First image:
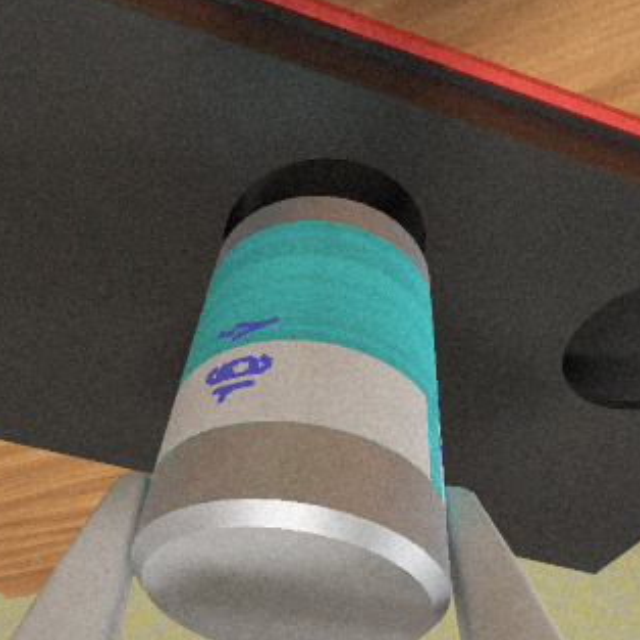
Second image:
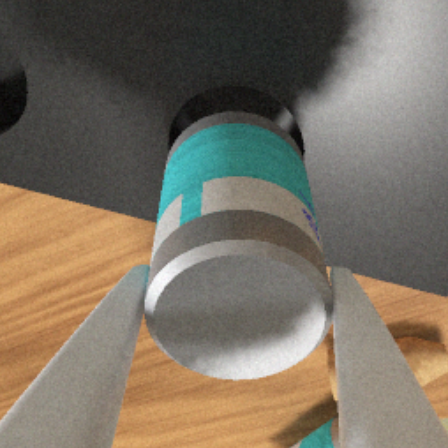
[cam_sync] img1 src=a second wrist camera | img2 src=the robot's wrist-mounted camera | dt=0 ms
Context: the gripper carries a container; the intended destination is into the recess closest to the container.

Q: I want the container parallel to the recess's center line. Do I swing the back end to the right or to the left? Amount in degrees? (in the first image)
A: 5° right
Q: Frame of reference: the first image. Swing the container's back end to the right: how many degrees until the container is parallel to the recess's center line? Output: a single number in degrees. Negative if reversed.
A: 5
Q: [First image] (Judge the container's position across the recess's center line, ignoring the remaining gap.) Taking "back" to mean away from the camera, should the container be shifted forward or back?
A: back
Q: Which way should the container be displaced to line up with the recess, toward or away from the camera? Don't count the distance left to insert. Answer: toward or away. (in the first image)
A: away
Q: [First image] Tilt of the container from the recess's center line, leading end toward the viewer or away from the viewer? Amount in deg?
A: 1° toward
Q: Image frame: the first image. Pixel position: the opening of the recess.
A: (323, 249)
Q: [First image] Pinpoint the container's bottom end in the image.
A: (321, 279)
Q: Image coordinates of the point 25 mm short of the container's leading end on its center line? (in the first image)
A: (309, 378)
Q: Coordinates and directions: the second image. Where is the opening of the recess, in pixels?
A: (236, 152)
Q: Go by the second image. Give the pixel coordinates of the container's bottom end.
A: (236, 175)
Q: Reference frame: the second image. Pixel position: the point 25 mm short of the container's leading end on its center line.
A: (237, 224)
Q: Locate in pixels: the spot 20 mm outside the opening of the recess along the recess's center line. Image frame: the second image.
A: (231, 189)
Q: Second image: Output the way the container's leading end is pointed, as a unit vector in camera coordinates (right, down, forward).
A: [-0.08, -0.67, 0.74]
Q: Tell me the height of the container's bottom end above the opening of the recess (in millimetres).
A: 11.2
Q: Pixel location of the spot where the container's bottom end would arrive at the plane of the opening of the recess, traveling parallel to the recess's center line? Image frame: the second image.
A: (239, 155)
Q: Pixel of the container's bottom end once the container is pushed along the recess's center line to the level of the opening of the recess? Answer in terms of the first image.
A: (320, 245)
